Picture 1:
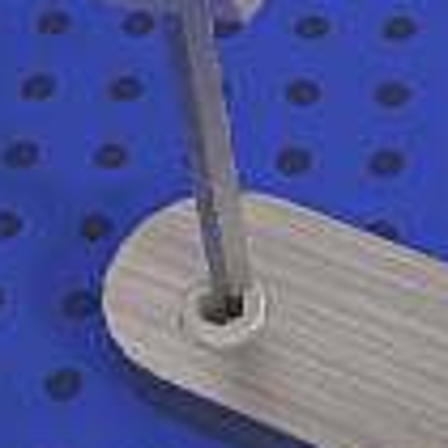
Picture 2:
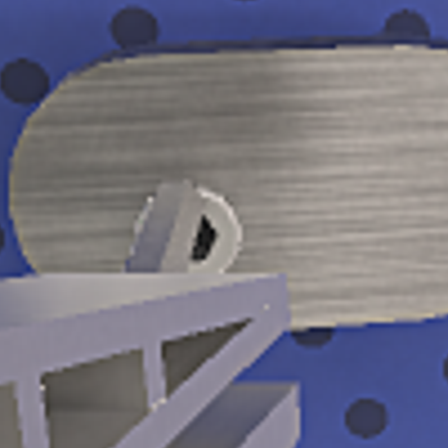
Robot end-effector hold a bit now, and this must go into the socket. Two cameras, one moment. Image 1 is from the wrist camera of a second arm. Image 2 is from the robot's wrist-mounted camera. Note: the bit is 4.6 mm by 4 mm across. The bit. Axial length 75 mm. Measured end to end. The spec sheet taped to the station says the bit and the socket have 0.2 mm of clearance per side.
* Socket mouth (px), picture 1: (221,306)
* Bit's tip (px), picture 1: (232,281)
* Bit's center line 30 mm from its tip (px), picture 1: (198,85)
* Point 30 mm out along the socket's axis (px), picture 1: (184,110)
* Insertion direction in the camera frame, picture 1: [0.08, 0.62, 0.78]
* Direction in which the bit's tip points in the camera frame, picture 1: [0.08, 0.62, 0.78]
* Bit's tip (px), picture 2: (178,202)
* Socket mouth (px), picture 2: (187,236)
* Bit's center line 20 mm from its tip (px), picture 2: (158,259)
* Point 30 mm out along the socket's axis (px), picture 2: (157,332)
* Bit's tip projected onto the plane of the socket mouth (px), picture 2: (178,202)
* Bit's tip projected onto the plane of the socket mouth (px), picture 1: (232,282)

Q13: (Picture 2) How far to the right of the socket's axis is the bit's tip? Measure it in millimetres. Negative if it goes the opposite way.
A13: 0

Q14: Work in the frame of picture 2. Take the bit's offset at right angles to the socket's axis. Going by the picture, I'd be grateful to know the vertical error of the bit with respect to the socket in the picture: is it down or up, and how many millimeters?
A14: Up, 3 mm

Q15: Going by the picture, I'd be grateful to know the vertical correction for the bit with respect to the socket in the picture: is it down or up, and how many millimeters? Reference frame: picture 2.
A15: Down, 3 mm

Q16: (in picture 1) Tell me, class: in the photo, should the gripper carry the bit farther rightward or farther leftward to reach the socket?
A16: It should carry it farther leftward.

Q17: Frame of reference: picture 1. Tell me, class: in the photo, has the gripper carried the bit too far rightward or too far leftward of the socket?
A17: It has carried it too far rightward.
